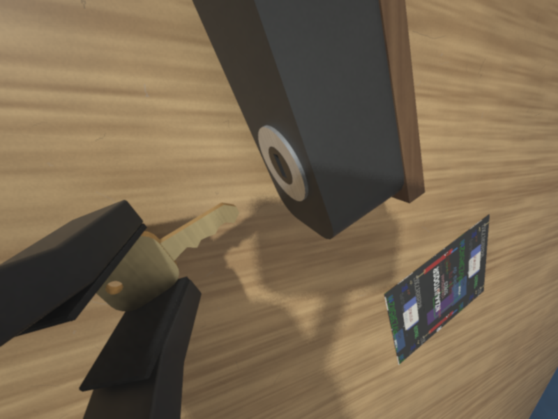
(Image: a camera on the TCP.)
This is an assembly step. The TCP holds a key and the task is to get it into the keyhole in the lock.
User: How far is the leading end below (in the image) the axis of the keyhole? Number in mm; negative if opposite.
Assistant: +4.5
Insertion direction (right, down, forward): [0.83, -0.51, 0.21]
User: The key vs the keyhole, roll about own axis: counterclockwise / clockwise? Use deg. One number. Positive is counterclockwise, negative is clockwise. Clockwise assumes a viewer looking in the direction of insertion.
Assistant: 0
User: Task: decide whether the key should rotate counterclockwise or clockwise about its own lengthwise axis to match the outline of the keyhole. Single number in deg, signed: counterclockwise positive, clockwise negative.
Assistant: 0
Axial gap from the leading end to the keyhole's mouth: 18.8 mm
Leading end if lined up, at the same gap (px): (229, 195)
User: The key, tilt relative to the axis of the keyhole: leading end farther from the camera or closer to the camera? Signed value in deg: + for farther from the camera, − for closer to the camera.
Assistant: +3
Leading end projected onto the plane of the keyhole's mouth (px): (285, 179)
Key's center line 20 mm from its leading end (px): (178, 244)
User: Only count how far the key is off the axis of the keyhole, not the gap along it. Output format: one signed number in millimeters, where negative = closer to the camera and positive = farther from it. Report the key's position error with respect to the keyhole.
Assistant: 2.1
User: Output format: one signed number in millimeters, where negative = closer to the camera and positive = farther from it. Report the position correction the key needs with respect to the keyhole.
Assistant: -2.1
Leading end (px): (236, 208)
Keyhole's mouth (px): (280, 165)
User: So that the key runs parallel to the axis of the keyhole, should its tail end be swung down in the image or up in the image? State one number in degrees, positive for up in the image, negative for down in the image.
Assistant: +1
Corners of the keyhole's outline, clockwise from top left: (273, 153), (277, 154), (287, 178), (282, 176)
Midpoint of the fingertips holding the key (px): (142, 261)
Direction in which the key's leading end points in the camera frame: [0.81, -0.52, 0.26]
